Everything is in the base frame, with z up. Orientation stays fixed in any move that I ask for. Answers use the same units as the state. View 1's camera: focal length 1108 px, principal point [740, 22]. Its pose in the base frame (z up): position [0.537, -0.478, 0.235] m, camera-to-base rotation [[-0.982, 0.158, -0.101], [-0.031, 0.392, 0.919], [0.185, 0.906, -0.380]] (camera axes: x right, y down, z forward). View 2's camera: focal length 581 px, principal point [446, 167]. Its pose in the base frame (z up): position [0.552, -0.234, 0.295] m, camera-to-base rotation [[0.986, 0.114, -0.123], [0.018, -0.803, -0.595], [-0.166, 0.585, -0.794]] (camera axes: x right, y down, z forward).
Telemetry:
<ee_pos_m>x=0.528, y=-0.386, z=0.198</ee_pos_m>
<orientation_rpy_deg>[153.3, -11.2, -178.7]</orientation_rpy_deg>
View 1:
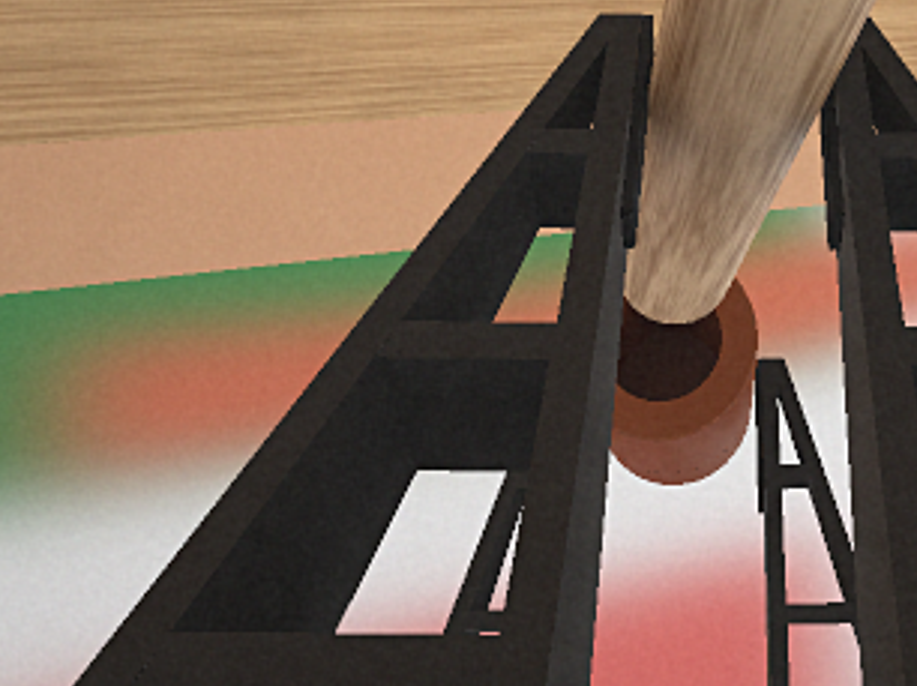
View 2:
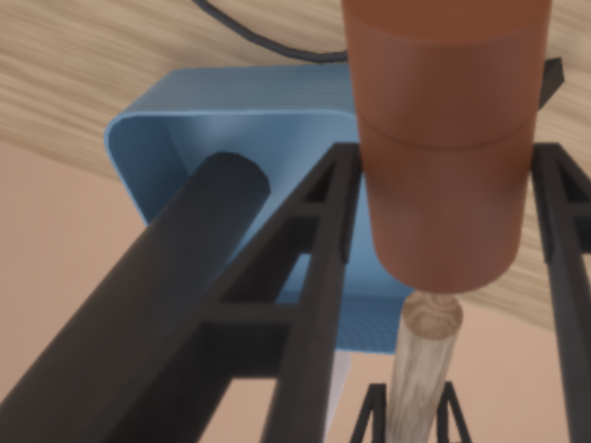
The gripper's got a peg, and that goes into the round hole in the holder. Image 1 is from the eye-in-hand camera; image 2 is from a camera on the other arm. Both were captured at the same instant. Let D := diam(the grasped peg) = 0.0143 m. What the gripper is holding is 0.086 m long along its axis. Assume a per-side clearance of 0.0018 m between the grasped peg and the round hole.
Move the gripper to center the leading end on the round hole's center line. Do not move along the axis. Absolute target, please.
x=0.531, y=-0.386, z=0.199
